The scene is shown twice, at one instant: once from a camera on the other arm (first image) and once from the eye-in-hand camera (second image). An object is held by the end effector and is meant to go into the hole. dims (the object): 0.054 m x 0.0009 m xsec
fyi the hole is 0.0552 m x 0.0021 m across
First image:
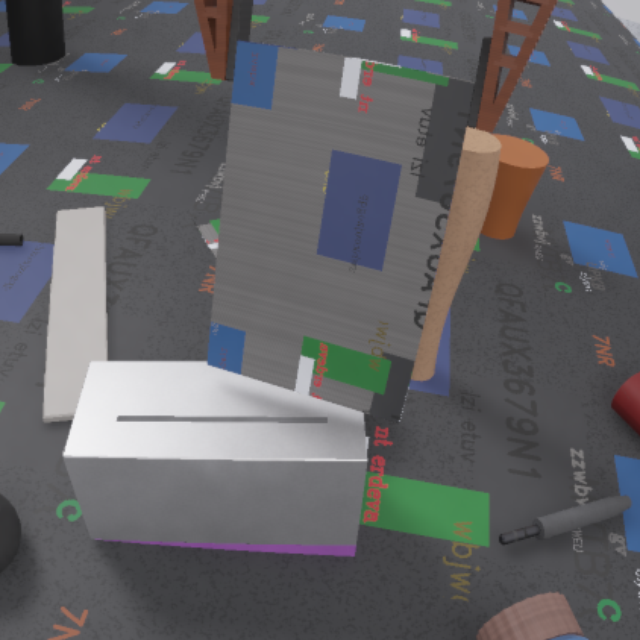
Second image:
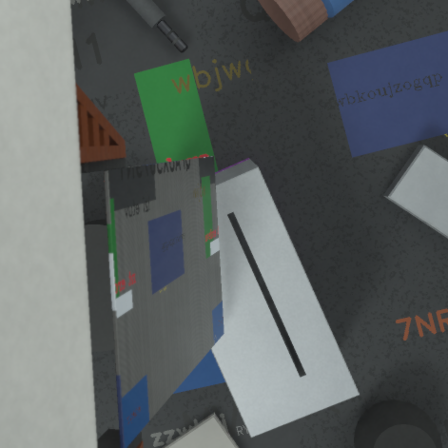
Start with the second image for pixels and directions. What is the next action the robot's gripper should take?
Swing the object's back end 15 deg right, pivoting on its tip. Turn it 20 deg counterclockwise, as seen from its back end. Move the object 15 mm right and 16 mm toward the bottom of the picture. Then slide it straight in.
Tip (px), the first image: (300, 392)
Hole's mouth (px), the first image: (220, 419)
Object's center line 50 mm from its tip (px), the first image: (330, 210)
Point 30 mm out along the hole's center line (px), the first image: (212, 329)
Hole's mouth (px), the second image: (266, 294)
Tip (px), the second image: (217, 244)
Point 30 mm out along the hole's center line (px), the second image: (277, 323)
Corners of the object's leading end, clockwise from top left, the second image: (211, 160), (214, 160), (224, 328), (221, 328)
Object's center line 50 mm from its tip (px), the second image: (169, 275)
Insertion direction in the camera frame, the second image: [0.08, -0.07, 0.99]
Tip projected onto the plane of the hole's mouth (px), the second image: (217, 243)
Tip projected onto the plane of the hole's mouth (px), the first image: (300, 399)

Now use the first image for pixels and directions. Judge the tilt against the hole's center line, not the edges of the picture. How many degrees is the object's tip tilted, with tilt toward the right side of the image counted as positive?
-8°

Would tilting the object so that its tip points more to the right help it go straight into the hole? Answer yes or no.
yes

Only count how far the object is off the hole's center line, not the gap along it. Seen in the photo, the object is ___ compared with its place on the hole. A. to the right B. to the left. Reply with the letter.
A
